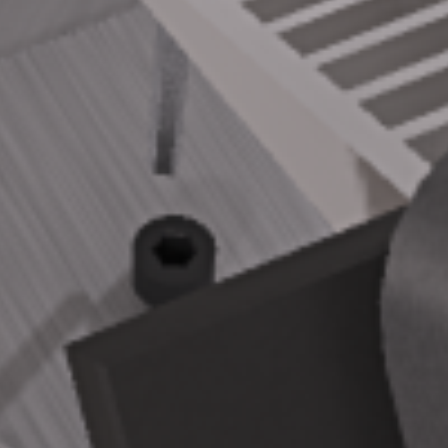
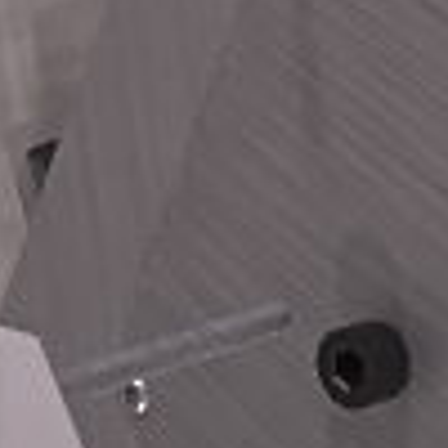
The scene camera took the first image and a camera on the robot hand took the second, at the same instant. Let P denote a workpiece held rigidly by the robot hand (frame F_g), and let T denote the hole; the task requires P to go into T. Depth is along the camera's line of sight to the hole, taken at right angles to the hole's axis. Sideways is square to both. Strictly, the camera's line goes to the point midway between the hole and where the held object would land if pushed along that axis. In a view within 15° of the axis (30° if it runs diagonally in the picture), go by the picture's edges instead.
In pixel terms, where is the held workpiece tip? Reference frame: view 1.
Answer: (162, 164)
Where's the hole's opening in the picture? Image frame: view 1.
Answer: (174, 249)
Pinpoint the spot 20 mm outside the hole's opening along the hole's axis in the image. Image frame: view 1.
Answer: (179, 134)
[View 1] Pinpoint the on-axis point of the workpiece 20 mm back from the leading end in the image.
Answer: (171, 53)
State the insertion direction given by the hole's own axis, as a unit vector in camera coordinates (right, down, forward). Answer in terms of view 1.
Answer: [-0.04, 0.59, 0.81]
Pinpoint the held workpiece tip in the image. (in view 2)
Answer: (281, 316)
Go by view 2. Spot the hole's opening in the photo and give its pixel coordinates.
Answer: (347, 369)
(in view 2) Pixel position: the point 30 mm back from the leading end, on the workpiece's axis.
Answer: (83, 380)
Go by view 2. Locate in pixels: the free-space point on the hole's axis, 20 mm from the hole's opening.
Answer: (217, 408)
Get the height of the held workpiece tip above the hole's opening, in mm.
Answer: 4.3 mm
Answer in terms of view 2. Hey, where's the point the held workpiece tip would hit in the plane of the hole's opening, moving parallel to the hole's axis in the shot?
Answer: (308, 309)
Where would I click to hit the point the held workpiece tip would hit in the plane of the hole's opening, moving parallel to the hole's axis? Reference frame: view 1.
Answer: (162, 188)
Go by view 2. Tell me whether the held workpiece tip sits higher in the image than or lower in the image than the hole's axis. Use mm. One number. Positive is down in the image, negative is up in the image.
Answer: -7.1
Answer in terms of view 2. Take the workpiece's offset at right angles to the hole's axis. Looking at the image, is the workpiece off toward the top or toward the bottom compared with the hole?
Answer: It's off toward the top of the image.
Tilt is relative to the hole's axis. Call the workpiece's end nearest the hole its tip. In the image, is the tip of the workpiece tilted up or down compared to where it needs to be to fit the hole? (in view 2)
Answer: up
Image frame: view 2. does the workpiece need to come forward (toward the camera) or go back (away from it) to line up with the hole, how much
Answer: forward, 3.0 mm
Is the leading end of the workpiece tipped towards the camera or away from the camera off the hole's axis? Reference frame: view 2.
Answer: Away
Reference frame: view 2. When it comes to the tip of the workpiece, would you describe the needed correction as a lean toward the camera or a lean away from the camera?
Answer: Toward
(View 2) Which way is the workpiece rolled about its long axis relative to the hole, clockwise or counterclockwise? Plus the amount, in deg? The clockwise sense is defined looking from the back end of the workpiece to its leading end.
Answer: Can't tell exactly from this view: probably between 15.0 degrees clockwise and 16.0 degrees counterclockwise. I'd look again from closer, or from another side.
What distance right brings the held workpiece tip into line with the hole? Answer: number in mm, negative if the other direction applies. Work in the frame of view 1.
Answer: 1.5
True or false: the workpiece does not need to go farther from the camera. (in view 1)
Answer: True
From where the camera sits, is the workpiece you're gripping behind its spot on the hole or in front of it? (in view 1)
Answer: Behind
